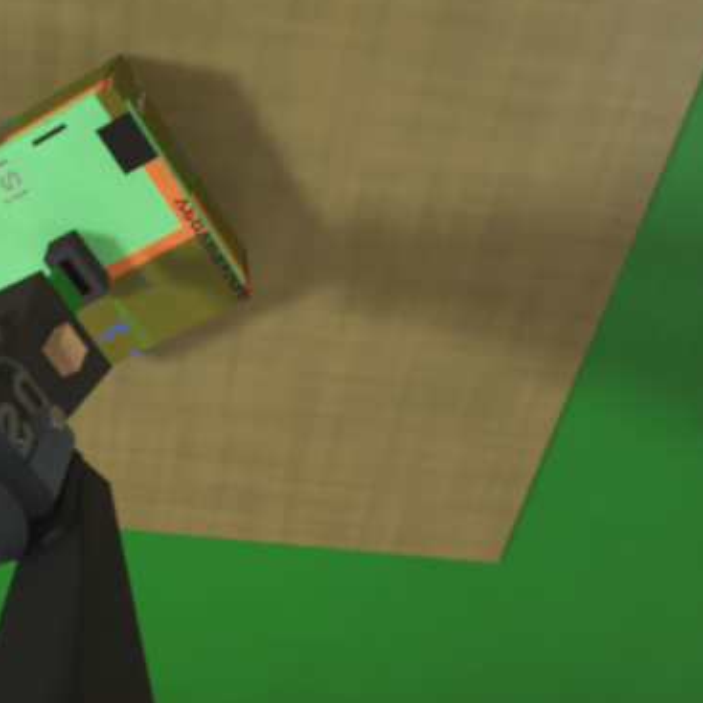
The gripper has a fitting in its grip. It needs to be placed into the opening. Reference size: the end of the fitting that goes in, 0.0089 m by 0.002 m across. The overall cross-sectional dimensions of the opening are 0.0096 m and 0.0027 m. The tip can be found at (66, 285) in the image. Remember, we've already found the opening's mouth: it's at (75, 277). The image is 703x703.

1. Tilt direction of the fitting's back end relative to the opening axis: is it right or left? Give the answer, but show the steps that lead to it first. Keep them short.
Tip at (66, 285)
30 mm back along its center line: (24, 372)
If it were straight, that would be at (44, 374)
The difference has a component of 19.0 px left
At about 5.87 px/mm, that's 19.0 / 5.87 = 3.2 mm
Its back end leans asin(3.2 / 30) = 6° that way, so its tip points right
Final answer: left
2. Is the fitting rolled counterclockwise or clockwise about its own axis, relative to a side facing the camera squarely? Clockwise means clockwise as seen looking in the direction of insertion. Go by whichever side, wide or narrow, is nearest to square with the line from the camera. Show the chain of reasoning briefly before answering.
Across its tip, its midline runs from (55, 269) to (78, 301)
Square to the camera, that would run from (47, 276) to (85, 294)
So it's rolled about 34° clockwise
Final answer: clockwise
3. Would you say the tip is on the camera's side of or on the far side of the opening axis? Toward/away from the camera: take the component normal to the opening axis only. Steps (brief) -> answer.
Tip at (66, 285), opening at (75, 277)
Gap along the axis ≈ 8.7 mm
Pushed straight in, it lands at (72, 264)
Its miss has a component of 11.6 px towards the camera
Scale that way ≈ 4.07 px/mm
Offset = 11.6 / 4.07 = 2.9 mm
Final answer: camera's side
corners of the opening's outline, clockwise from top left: (57, 263), (67, 257), (93, 291), (82, 296)
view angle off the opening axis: 31 degrees
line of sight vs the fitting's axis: 34 degrees
